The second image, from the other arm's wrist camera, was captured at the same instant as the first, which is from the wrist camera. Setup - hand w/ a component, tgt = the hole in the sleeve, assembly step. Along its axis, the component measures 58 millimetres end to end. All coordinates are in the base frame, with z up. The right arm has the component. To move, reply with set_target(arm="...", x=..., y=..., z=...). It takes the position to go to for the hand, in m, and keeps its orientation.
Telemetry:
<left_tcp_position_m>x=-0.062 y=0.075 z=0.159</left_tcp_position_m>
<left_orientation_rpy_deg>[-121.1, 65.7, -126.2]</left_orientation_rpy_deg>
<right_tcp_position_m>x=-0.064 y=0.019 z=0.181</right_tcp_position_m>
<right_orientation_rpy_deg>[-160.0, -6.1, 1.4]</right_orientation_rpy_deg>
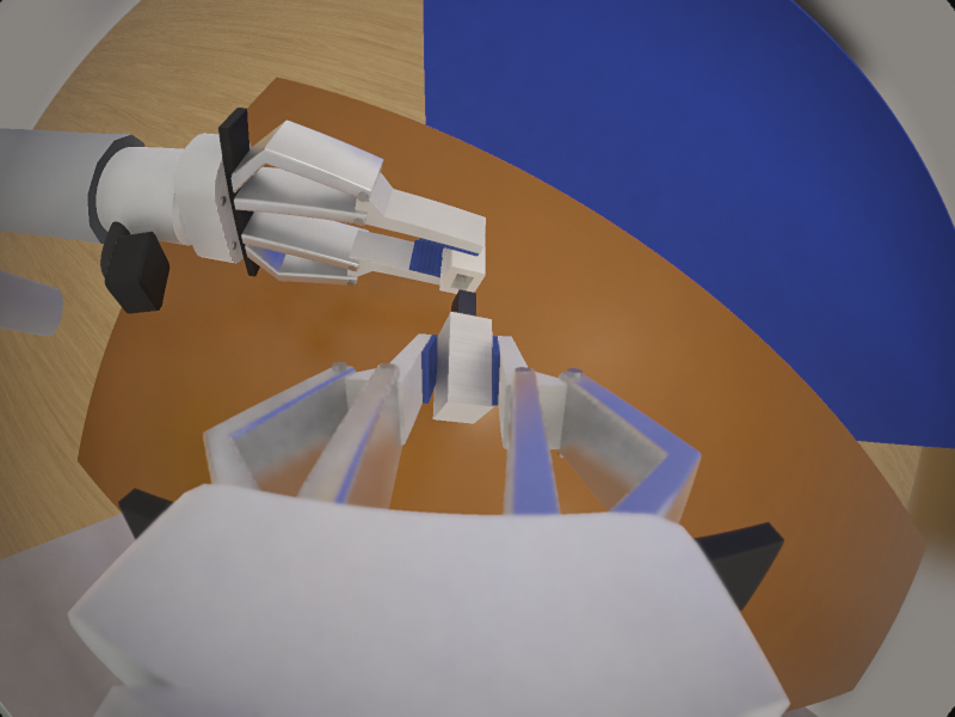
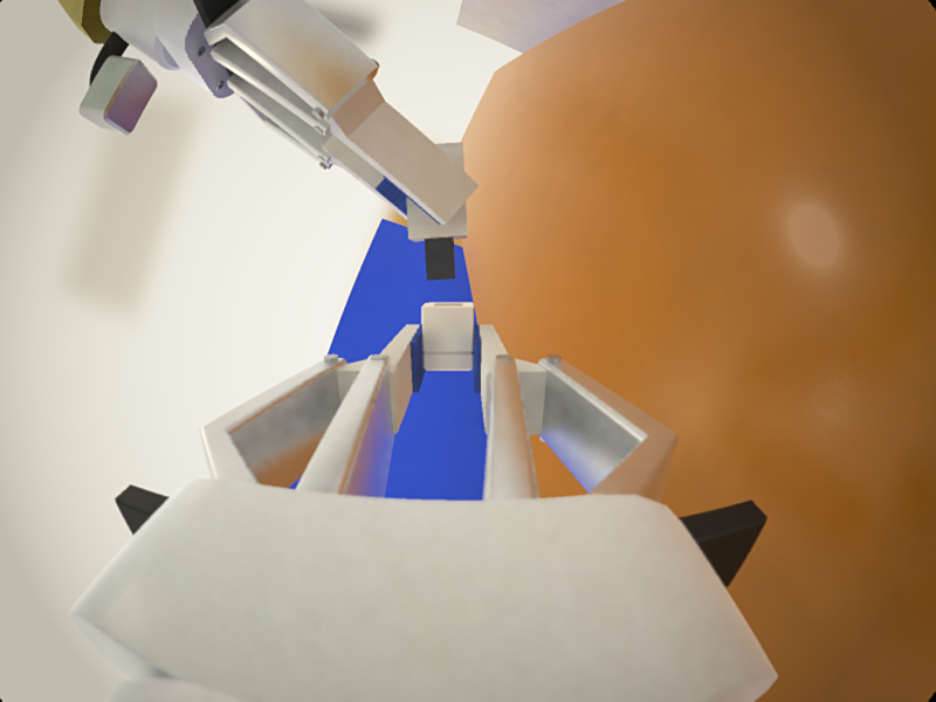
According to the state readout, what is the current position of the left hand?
x=-0.062 y=0.075 z=0.159

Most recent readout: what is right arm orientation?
[-160.0, -6.1, 1.4]
